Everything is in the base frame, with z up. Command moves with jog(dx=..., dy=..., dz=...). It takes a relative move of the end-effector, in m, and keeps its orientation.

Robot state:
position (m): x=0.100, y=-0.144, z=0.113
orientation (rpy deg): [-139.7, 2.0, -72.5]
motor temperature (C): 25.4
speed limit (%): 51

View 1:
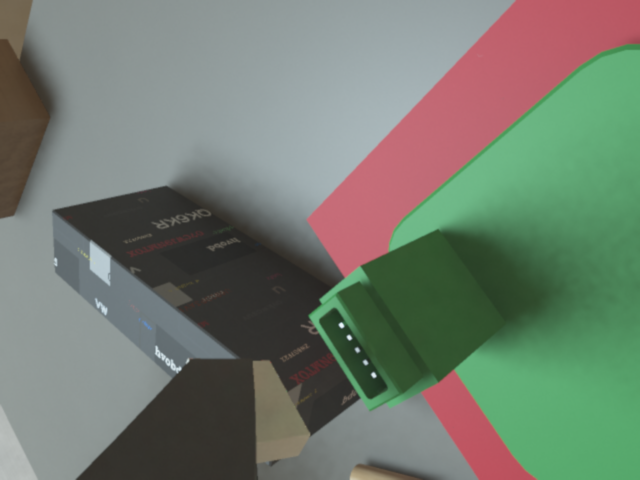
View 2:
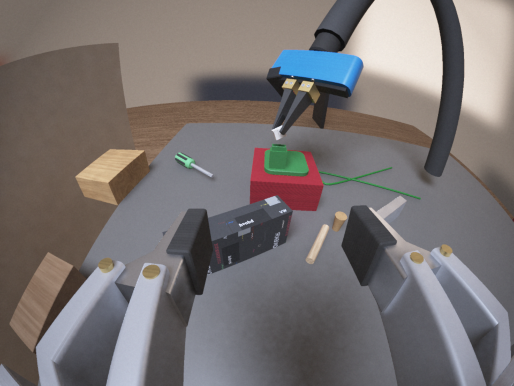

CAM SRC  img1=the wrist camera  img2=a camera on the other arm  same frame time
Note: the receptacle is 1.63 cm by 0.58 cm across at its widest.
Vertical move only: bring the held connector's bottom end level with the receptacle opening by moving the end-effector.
jog(dx=0.000, dy=0.000, dz=-0.014)
